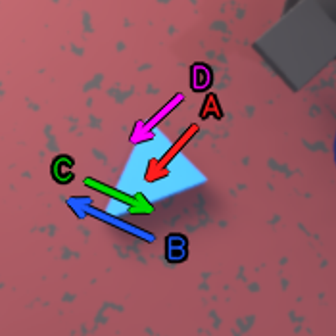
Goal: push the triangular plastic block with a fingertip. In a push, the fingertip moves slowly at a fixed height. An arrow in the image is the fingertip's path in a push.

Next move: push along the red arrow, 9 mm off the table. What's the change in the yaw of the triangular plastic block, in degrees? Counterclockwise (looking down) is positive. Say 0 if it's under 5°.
0
